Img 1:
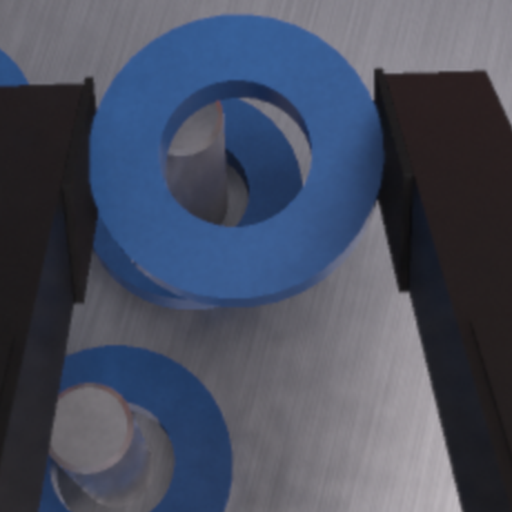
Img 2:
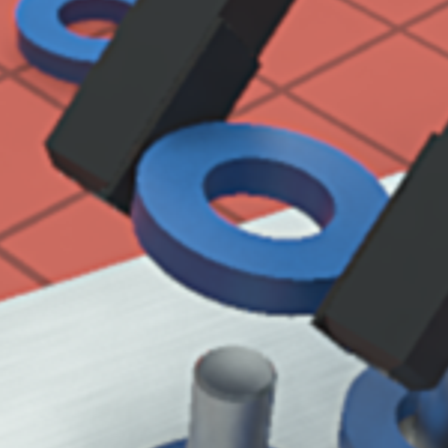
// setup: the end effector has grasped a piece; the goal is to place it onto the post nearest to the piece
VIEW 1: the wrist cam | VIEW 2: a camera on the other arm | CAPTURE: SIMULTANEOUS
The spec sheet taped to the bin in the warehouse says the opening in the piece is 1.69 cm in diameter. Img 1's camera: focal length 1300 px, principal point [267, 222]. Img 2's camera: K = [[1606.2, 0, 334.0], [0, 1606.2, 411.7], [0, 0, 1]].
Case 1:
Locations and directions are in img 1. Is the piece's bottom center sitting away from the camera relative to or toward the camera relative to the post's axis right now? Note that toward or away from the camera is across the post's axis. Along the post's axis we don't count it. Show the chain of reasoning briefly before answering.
Img 1: bottom at [238, 167], post at [181, 114]
Img 2: bottom at [260, 235], post at [235, 369]
Let g be the gap along the axis, d the offset away from img 1's camera, and s the offset to the right in img 1
s ≈ 6.4 mm
In img 1 it looks -6.9 mm out along the axis: 0.4 g + 0.91 d - 0.04 s = -6.9
In img 2 it looks 17.2 mm out along the axis: 0.74 g - 0.56 d + 0.37 s = 17.2
Solving: g = 10.9 mm, d = -12.1 mm
=> Toward

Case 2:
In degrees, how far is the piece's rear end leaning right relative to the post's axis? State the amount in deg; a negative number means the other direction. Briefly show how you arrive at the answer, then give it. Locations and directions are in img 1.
Bottom at [238, 167]
10 mm back along its center line: [232, 142]
If it were straight, that would be at [237, 134]
The difference has a component of 5.8 px left
At about 9.29 px/mm, that's 5.8 / 9.29 = 0.6 mm
Its rear end leans asin(0.6 / 10) = 3° that way, so its bottom points right
=> -3

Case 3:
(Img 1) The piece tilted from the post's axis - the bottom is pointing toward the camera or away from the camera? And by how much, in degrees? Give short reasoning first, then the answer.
If it were straight, the piece would be seen about 21° from end-on
It's seen about 16° from end-on
Its rear end leans 21 - 16 = 5° toward the camera, so its bottom points away from the camera
=> 5° away
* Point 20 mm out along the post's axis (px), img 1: [171, 42]
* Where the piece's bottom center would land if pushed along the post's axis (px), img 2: [253, 301]
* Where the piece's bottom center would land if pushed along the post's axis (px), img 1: [239, 199]
